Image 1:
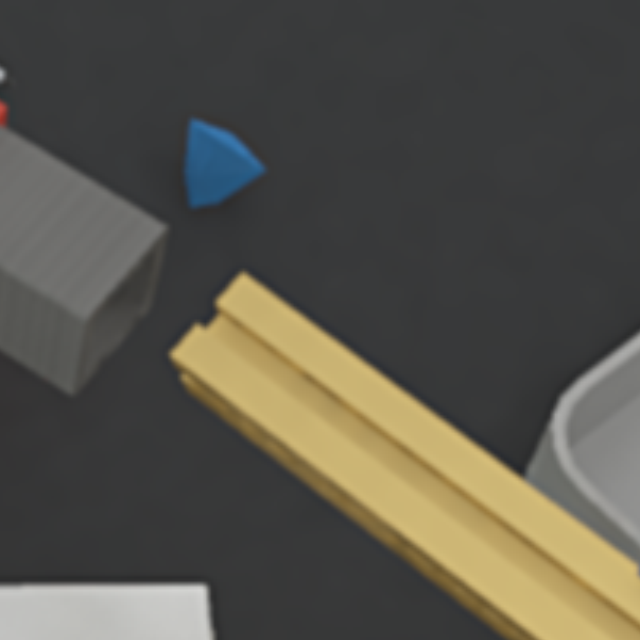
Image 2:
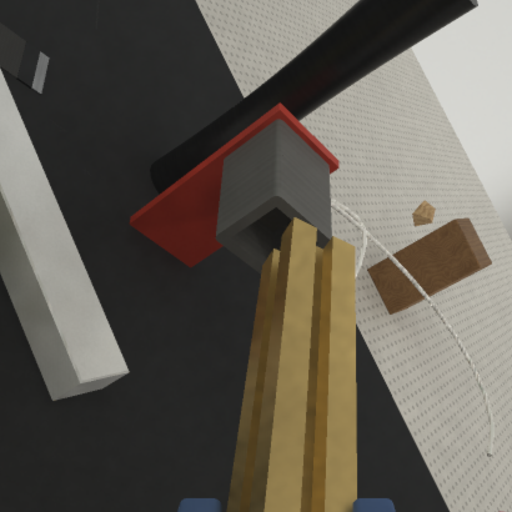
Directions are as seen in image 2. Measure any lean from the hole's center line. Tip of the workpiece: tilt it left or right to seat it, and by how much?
Left by 3.1°

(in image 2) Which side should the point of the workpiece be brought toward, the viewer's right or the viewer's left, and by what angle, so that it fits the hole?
The viewer's left, 3.1°

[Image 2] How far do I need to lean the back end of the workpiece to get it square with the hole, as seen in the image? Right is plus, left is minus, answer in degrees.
3.1°

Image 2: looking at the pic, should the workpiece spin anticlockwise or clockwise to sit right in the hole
clockwise

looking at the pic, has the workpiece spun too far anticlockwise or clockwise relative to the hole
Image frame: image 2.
anticlockwise

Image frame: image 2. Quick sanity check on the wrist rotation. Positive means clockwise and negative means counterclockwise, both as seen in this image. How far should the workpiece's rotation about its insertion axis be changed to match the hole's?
20.8°

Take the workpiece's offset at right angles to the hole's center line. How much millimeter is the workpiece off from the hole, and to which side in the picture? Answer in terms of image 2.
10.5 mm to the right

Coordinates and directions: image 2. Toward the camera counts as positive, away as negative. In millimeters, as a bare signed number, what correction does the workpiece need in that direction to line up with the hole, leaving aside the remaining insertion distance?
-14.6

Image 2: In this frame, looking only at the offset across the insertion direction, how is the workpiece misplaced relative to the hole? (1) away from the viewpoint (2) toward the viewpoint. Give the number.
2

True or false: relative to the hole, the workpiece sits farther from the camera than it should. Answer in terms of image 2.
False

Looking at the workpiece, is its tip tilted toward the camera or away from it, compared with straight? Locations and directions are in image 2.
away
